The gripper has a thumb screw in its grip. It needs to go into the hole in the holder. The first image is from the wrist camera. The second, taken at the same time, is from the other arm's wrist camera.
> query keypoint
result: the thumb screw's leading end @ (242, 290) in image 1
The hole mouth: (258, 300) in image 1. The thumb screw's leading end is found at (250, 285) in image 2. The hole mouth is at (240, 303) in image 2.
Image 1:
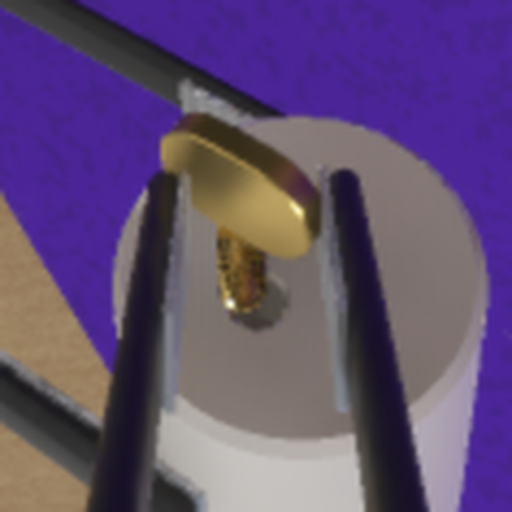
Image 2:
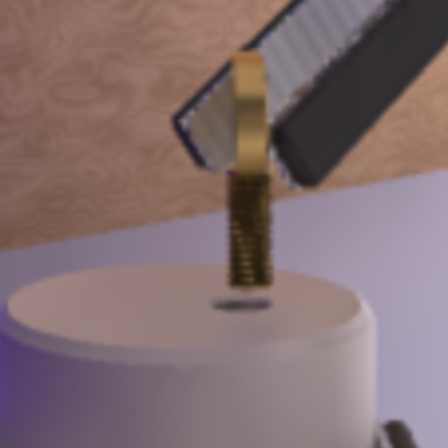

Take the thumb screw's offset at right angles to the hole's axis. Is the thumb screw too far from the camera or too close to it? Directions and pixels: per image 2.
Too close to the camera, by 1 mm.

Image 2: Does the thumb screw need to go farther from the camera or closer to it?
Farther from the camera, by 1 mm.

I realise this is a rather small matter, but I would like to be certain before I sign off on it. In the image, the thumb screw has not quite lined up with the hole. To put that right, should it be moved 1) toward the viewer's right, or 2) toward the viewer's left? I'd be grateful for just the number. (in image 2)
2

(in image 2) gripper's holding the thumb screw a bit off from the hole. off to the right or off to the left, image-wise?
to the right
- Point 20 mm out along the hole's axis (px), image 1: (255, 203)
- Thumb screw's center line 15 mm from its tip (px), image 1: (241, 217)
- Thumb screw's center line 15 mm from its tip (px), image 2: (249, 163)
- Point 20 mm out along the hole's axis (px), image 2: (239, 141)
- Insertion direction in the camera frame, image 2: [0.00, 1.00, -0.01]
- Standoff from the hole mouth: 2 mm
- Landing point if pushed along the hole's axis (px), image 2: (250, 306)
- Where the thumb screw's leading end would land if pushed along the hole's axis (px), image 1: (243, 301)

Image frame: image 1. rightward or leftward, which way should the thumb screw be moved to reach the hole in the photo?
rightward

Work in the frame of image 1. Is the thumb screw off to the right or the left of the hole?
It's off to the left.
